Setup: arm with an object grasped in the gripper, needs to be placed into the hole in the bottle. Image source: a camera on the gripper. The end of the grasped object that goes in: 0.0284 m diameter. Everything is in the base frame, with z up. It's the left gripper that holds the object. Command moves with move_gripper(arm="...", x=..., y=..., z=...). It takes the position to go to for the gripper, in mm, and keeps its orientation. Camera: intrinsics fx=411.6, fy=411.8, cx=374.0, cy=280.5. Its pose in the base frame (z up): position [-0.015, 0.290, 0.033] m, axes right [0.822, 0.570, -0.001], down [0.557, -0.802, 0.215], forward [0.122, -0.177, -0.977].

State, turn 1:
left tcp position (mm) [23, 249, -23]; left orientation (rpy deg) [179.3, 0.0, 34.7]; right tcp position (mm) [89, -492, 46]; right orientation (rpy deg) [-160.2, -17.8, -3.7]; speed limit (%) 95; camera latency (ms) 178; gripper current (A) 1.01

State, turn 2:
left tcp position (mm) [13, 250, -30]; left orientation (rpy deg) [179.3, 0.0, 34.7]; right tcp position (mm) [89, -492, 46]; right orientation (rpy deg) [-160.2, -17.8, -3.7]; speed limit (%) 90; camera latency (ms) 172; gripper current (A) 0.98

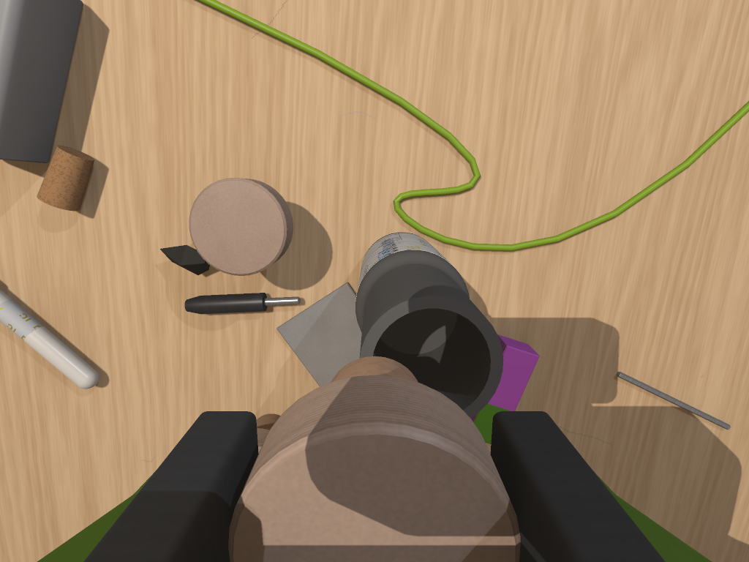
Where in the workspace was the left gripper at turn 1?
[23, 249, -23]
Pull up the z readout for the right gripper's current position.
46
